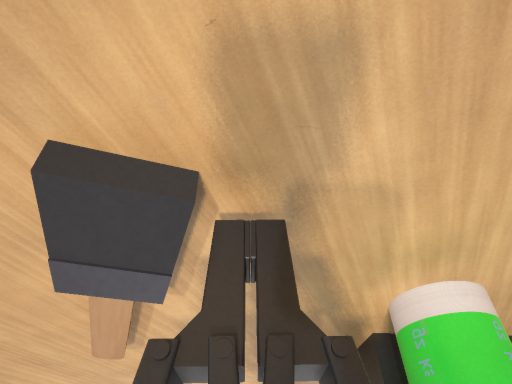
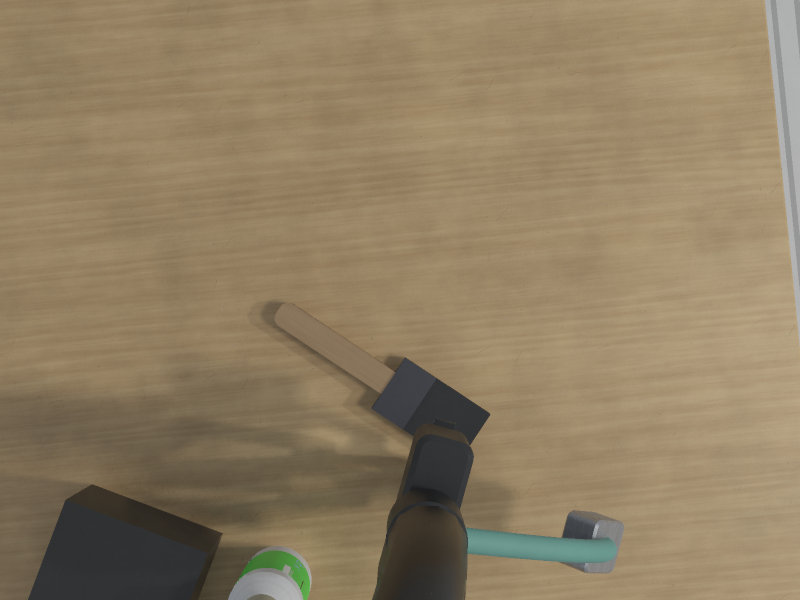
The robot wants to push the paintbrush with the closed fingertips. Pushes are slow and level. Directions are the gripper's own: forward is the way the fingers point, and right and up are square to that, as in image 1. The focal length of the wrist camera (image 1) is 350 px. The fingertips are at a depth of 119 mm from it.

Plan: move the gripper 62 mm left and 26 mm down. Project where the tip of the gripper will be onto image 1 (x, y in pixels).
(91, 272)

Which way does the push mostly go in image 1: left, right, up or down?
left

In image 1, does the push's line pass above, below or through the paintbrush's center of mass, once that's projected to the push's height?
Above it

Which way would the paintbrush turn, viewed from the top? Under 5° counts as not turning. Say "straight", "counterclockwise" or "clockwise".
counterclockwise
